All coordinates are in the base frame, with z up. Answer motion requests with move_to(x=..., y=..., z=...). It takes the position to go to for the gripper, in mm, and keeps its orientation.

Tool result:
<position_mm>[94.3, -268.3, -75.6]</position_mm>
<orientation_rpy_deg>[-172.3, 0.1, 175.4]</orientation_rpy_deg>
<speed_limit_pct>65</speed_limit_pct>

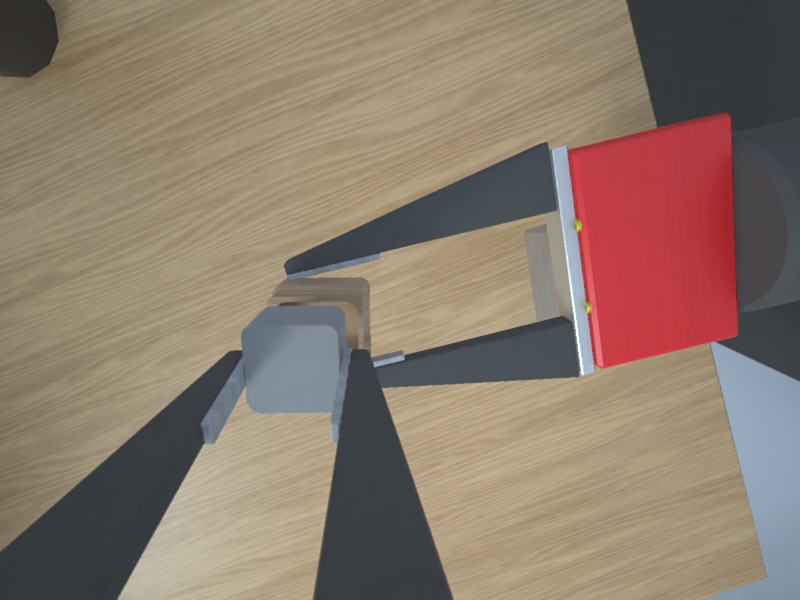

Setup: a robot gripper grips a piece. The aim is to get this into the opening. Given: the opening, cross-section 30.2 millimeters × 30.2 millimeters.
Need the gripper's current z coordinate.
-75.6

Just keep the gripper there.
move_to(x=94.3, y=-268.3, z=-75.6)
